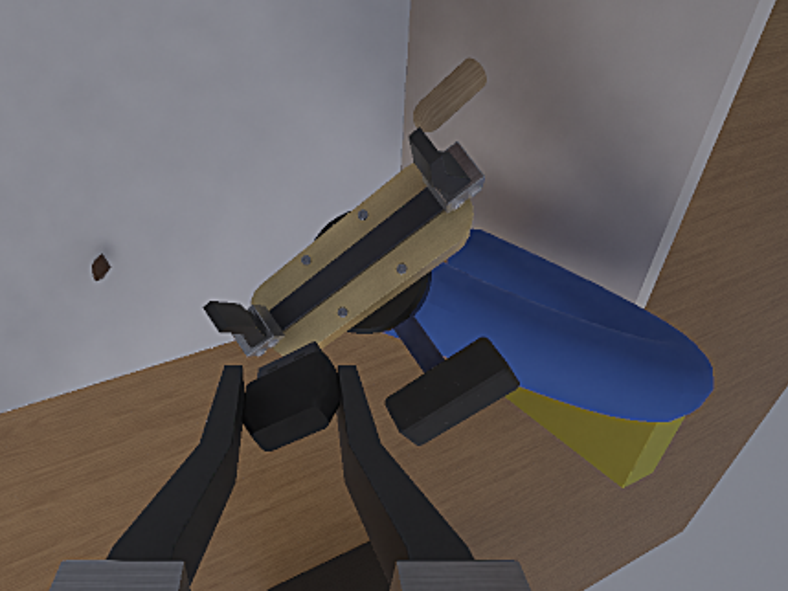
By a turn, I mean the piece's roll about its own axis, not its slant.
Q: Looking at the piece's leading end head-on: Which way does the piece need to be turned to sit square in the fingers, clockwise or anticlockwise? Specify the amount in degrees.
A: anticlockwise, 30°
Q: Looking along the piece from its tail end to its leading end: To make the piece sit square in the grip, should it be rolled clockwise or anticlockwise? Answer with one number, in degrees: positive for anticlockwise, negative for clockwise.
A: -30
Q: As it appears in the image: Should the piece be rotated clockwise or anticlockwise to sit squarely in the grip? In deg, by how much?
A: clockwise, 30°
